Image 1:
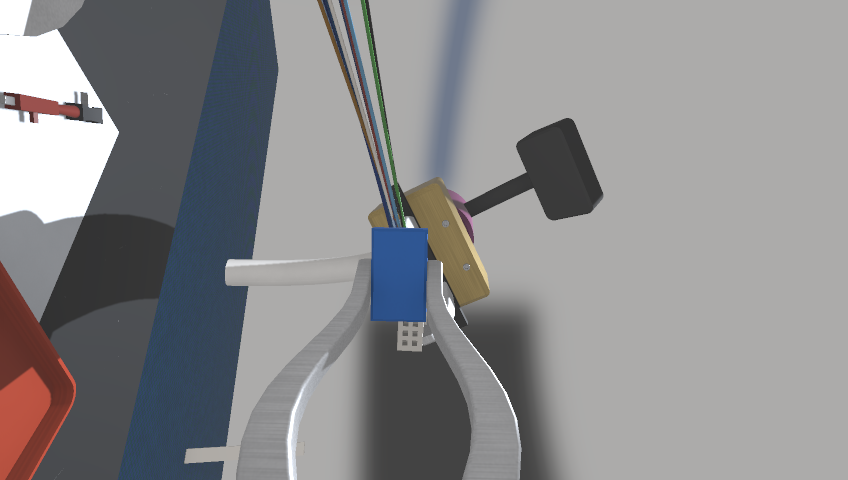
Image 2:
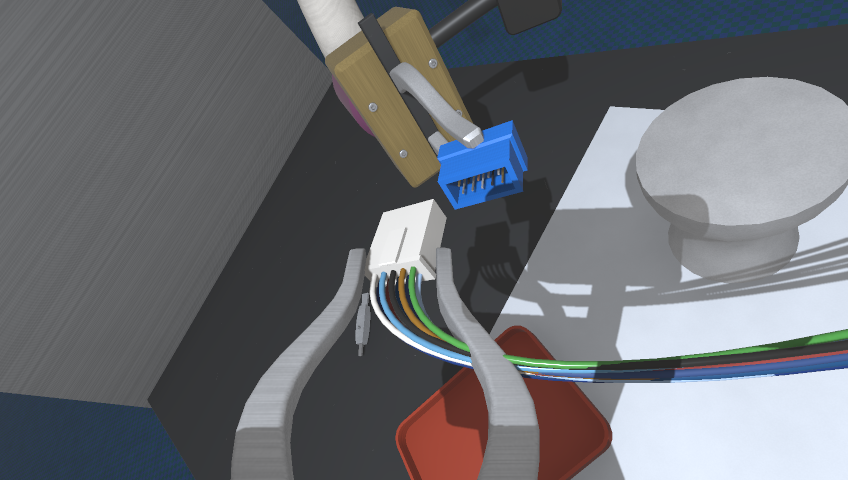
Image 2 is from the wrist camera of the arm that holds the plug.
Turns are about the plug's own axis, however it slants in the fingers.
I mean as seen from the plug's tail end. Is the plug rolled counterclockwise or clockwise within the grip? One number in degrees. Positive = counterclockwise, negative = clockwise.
29

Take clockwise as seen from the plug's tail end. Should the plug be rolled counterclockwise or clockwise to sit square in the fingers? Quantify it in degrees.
Clockwise, 29 degrees

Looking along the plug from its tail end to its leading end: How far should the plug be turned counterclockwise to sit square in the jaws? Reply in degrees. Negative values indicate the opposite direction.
-29

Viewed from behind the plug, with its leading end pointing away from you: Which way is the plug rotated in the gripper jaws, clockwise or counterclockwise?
Counterclockwise
